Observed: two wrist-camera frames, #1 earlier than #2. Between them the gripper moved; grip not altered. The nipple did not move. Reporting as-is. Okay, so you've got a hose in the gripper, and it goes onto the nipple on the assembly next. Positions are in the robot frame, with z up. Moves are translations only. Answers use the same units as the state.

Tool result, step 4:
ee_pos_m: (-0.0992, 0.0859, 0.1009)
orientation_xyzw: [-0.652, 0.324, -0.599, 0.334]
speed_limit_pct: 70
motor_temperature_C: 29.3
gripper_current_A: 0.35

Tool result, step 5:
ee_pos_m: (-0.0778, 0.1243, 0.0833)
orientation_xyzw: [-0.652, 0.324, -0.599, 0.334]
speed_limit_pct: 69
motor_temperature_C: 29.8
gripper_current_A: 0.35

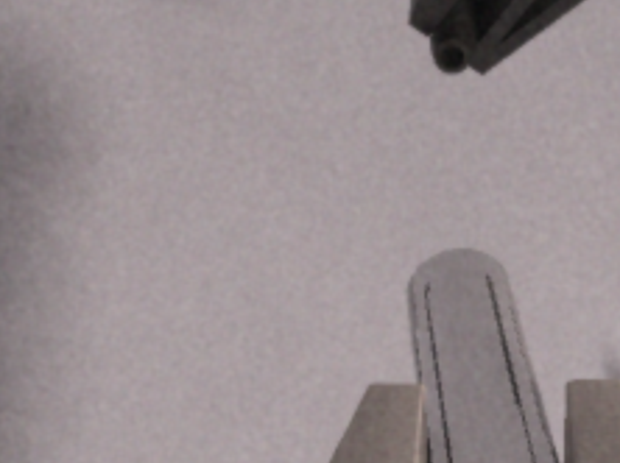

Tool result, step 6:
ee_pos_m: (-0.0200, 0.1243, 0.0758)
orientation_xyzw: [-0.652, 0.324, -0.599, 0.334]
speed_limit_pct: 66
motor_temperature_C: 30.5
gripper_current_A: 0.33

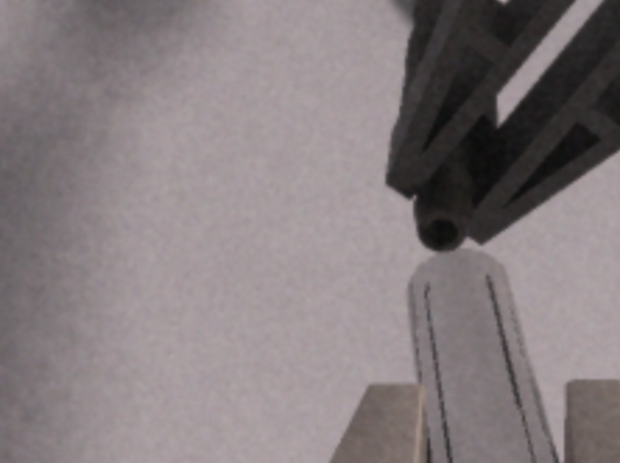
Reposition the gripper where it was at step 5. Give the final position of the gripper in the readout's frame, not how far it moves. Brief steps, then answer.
Now at (-0.0200, 0.1243, 0.0758)
Move by (-0.0578, 0.0000, 0.0075)
x: -0.0200 - 0.0578 = -0.0778
y: 0.1243 + 0.0000 = 0.1243
z: 0.0758 + 0.0075 = 0.0833
=> (-0.0778, 0.1243, 0.0833)
